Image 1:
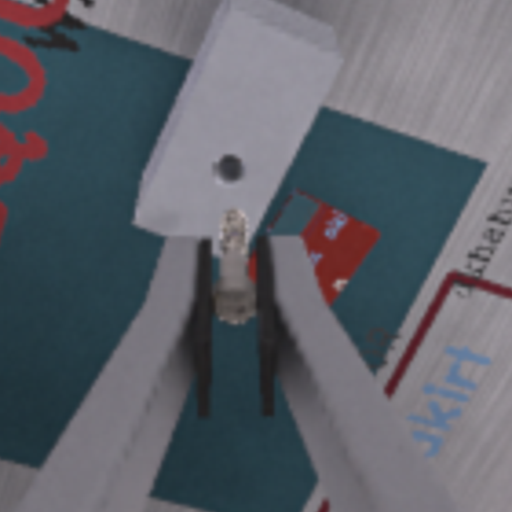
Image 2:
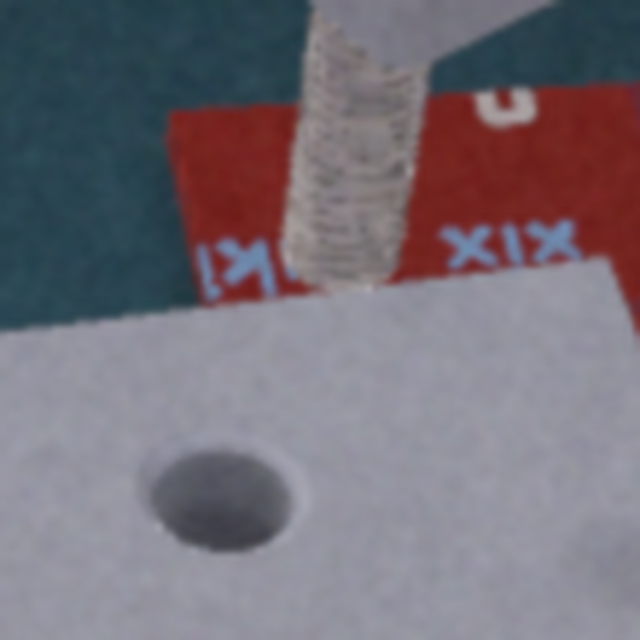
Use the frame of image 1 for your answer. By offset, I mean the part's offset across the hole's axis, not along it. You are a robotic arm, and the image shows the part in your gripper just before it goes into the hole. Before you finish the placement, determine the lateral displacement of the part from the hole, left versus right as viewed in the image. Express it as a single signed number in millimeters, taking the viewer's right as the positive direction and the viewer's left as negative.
+1 mm
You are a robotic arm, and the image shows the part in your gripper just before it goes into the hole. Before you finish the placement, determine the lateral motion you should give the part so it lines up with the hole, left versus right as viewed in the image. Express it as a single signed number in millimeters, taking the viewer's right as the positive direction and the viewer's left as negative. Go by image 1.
-1 mm
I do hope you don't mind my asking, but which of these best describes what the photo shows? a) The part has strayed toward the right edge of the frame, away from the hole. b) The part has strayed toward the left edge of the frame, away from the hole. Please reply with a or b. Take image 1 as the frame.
a
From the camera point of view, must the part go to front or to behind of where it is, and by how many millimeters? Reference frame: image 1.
To front, 6 mm
